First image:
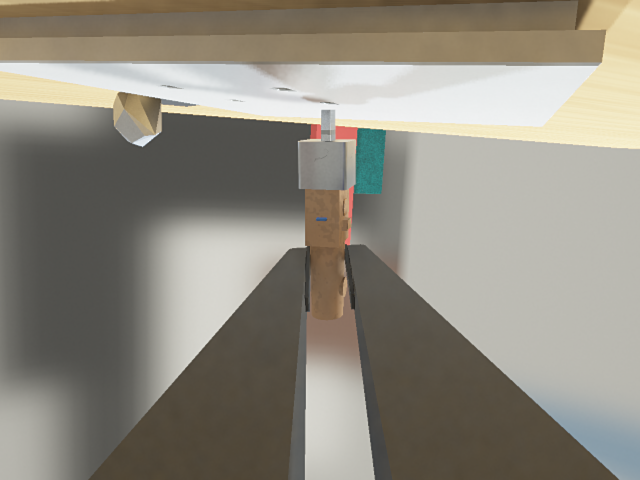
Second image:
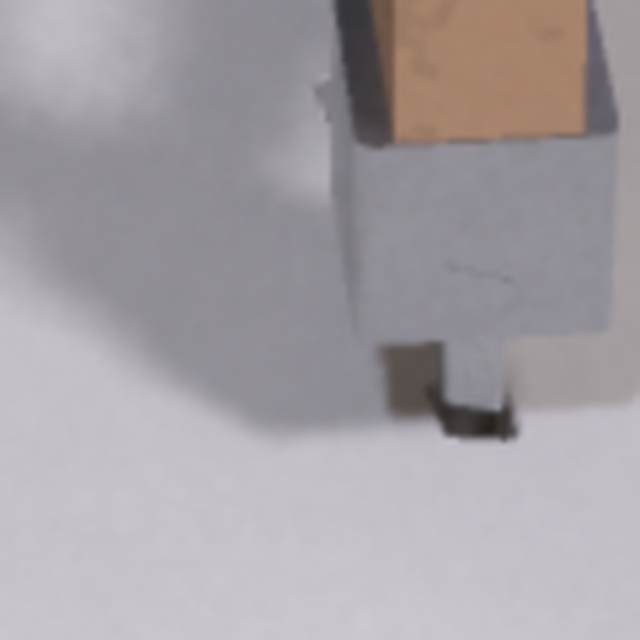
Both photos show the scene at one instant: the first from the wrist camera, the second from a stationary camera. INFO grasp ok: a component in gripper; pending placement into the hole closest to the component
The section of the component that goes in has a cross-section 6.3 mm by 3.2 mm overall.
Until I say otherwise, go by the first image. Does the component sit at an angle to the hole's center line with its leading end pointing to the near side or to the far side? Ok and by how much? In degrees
3° to the near side
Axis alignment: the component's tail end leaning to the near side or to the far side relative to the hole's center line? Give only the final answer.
far side
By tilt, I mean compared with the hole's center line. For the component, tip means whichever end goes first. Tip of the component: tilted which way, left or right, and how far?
3° to the left
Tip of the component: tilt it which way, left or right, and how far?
3° to the right
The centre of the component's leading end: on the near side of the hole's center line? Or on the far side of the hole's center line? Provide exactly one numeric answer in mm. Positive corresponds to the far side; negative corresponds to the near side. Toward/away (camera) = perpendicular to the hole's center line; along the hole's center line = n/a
-0.1
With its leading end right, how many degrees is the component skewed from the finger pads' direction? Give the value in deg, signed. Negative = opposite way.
3
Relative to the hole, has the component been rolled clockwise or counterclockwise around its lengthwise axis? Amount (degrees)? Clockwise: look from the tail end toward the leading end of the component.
6° clockwise
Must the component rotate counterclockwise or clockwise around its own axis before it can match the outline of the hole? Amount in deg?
6° counterclockwise
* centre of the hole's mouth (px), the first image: [328, 103]
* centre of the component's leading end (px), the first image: [327, 109]
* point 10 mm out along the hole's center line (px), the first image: [326, 139]
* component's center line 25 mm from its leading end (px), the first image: [327, 198]
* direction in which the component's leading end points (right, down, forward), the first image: [0.00, -0.98, -0.21]
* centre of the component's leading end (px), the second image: [467, 377]
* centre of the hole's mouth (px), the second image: [471, 405]
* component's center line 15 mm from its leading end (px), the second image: [472, 156]
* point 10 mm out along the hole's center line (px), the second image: [466, 252]
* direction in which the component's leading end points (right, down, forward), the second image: [0.00, 0.82, 0.58]
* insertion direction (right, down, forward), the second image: [0.05, 0.85, 0.52]
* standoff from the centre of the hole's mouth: 1.7 mm
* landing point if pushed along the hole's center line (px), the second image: [468, 403]
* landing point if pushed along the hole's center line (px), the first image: [328, 103]
